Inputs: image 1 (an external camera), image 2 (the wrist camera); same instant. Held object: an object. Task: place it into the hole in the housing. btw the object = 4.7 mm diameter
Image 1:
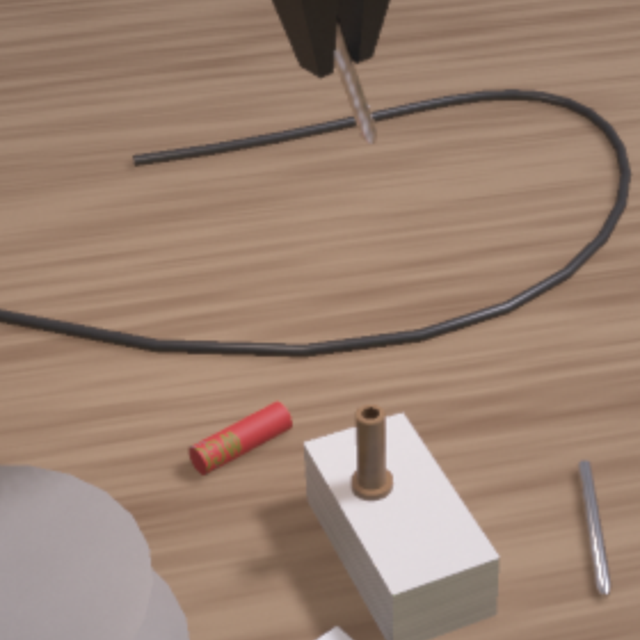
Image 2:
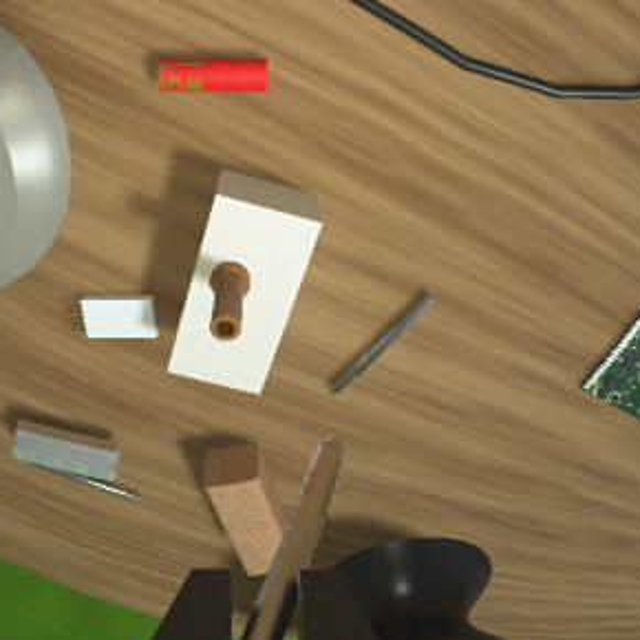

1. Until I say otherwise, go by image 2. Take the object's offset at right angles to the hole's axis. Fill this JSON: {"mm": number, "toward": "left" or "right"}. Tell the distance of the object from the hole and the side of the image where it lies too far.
{"mm": 22, "toward": "right"}

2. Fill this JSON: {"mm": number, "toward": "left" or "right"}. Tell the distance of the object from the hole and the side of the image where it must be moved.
{"mm": 22, "toward": "left"}

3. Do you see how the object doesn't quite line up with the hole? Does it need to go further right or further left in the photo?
It needs to go further left.

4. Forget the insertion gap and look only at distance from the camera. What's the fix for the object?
Move it away from the camera.

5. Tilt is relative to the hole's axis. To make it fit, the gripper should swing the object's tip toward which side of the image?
Left

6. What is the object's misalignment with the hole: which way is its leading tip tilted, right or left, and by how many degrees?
Right, 18 degrees

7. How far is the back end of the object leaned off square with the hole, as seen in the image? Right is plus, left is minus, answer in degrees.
-18°
